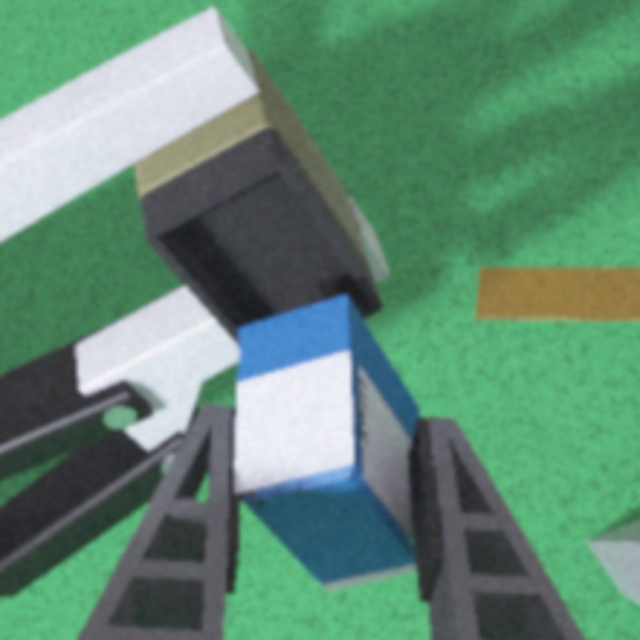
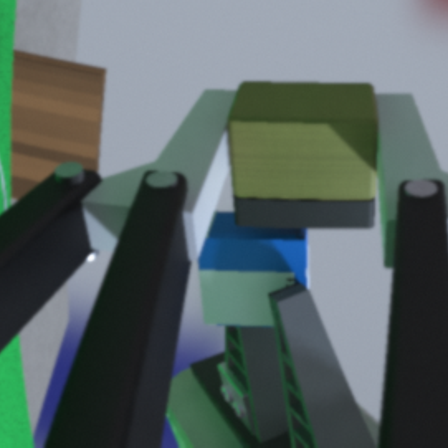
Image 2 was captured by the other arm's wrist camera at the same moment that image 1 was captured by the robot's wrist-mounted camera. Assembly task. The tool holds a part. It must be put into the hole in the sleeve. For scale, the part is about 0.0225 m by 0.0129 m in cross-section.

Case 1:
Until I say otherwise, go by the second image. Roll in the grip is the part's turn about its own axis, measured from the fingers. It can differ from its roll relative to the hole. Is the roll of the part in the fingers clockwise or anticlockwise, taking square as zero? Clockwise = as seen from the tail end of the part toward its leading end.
anticlockwise
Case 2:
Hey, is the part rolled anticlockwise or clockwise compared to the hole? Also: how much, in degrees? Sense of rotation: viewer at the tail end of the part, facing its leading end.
2° clockwise
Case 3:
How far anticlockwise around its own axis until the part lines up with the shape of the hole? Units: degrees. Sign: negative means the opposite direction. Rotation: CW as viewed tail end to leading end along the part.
+2
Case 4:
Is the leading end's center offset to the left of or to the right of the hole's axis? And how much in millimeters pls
11.1 mm left
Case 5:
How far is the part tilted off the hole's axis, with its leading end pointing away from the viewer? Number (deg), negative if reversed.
+11
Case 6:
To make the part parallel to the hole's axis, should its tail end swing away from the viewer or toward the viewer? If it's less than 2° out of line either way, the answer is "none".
away
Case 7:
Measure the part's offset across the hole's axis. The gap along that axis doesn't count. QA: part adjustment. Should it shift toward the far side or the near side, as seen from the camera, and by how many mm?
Near side, 2.4 mm
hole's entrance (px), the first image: [270, 273]
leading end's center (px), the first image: [333, 363]
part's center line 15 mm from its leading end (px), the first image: [336, 471]
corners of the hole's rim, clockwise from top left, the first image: [156, 237], [278, 171], [373, 307], [262, 361]
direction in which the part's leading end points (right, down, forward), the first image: [0.04, -0.81, 0.58]
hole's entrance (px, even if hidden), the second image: [305, 203]
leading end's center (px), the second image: [253, 222]
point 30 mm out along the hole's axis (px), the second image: [308, 307]
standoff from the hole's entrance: 6.4 mm
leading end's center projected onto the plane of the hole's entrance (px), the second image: [251, 198]
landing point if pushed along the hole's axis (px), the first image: [323, 325]
